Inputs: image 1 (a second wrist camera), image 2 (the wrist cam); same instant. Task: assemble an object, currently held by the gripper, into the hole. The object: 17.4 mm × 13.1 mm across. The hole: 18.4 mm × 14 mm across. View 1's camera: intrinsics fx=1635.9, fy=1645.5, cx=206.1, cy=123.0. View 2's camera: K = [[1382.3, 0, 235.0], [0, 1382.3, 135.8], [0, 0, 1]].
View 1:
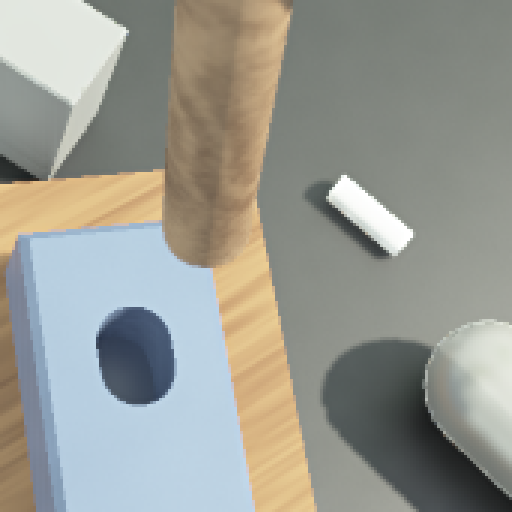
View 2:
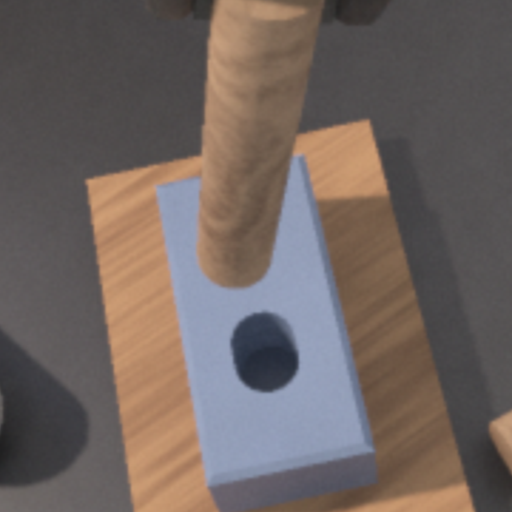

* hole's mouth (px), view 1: (135, 355)
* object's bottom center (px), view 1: (206, 213)
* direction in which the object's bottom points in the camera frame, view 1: [-0.05, 0.45, 0.89]
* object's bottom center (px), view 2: (234, 241)
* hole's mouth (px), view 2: (264, 351)
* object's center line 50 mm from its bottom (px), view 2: (252, 107)
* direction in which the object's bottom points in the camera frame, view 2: [-0.05, 0.45, 0.89]
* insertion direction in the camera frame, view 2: [0.11, 0.49, 0.86]
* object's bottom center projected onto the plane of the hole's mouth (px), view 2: (268, 369)
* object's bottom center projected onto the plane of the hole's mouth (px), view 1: (132, 332)
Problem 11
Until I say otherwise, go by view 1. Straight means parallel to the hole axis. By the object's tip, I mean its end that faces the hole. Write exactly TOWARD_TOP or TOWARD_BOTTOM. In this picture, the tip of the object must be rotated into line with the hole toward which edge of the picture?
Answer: TOWARD_TOP
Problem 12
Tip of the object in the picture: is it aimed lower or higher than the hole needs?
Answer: lower
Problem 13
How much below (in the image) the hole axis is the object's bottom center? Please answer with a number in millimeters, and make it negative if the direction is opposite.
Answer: -4
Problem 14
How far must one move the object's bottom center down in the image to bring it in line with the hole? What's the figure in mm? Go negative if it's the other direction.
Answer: 4
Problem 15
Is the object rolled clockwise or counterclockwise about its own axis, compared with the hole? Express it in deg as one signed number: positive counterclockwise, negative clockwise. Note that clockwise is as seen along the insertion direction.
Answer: -11
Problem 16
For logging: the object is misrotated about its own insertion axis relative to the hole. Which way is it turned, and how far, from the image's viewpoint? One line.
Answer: clockwise 11 degrees
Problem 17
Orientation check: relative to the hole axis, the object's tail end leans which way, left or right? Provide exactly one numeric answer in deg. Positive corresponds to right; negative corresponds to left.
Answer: -9
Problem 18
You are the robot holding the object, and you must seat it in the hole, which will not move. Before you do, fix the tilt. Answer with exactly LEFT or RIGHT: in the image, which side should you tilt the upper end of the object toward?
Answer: RIGHT
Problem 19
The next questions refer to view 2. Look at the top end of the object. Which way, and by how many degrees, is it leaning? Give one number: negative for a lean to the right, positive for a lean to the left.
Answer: -8°
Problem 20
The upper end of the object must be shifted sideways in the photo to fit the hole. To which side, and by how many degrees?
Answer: Left, 8°
